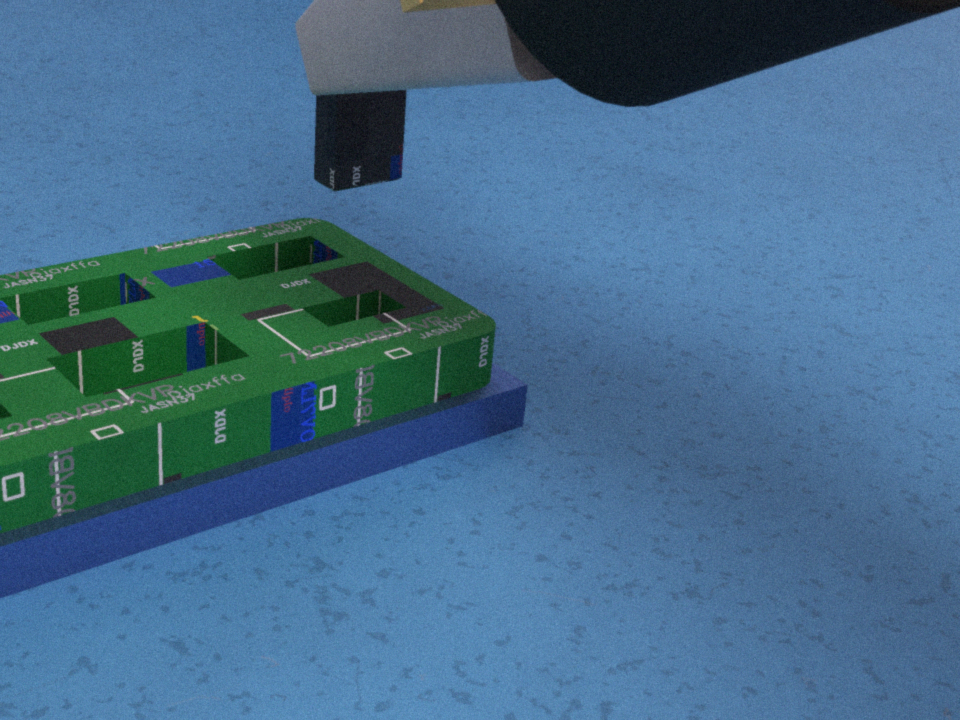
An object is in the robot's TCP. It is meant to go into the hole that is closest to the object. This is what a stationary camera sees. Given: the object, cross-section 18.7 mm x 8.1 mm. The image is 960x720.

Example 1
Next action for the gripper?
It's lined up and straight, so push it straight in.

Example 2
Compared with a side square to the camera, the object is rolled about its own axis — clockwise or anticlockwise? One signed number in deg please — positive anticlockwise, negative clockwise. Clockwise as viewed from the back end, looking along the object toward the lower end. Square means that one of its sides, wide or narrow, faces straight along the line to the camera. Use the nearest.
35
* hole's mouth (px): (354, 307)
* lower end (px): (358, 181)
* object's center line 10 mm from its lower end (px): (359, 139)
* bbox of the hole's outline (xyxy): [301, 289, 406, 326]
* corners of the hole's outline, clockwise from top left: (301, 308), (378, 289), (406, 307), (328, 326)
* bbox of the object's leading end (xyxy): [318, 171, 397, 191]
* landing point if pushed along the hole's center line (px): (352, 306)
